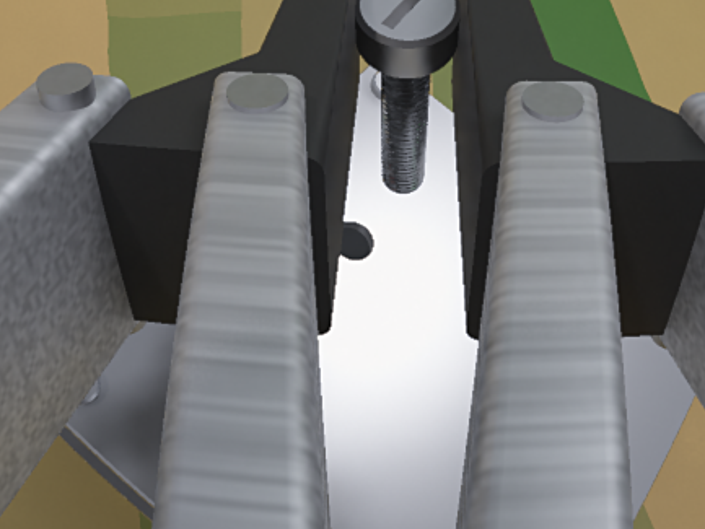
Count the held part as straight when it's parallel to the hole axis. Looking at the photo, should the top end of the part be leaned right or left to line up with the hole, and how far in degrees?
Right, 17.8°

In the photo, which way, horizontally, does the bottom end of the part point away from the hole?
Right

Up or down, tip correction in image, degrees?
Up 3.1°

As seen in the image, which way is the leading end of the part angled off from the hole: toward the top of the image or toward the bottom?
bottom

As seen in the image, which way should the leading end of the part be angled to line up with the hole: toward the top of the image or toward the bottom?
top
